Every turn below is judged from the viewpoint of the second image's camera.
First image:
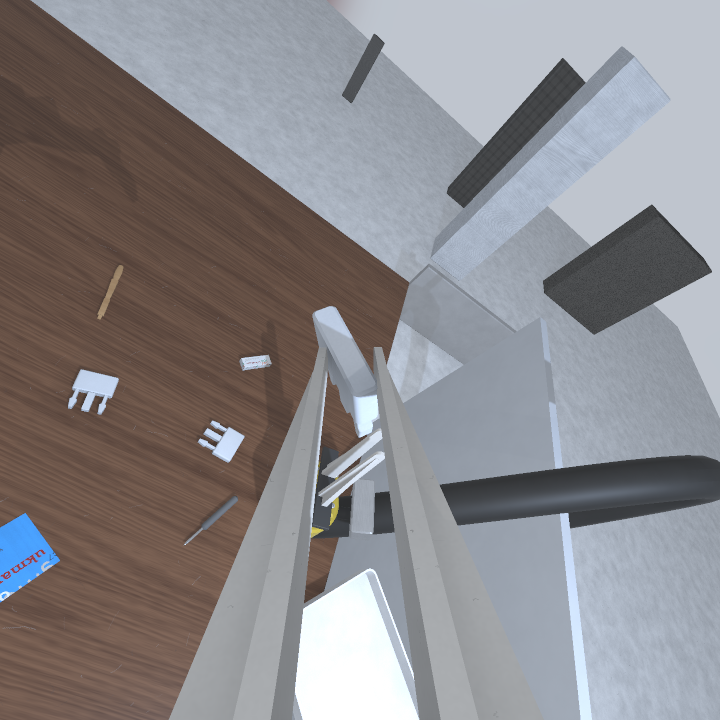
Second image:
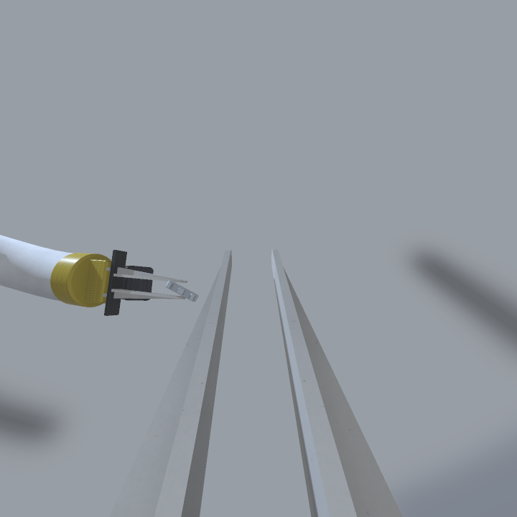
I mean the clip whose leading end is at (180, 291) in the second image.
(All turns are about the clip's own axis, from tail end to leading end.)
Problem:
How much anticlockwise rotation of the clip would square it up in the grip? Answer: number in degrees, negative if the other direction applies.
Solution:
23
